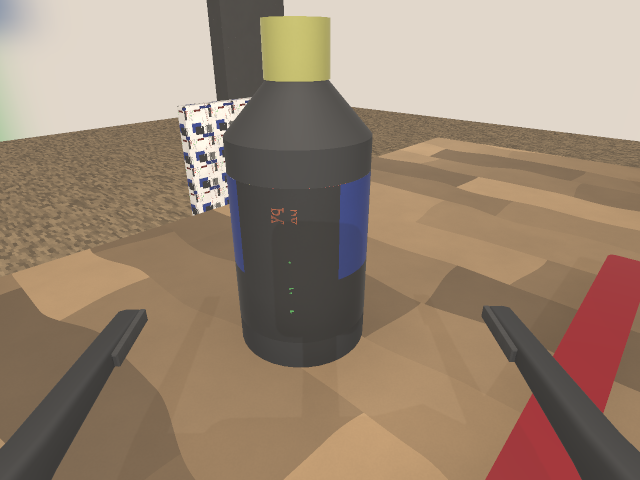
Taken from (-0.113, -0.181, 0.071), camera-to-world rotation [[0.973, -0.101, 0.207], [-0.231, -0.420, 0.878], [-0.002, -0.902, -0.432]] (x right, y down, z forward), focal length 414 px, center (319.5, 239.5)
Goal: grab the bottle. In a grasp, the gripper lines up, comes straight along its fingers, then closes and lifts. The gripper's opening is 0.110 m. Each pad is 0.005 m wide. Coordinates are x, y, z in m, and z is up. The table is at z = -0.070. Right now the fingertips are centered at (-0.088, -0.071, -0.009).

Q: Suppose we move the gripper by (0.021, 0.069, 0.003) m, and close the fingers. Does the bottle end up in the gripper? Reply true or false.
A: true
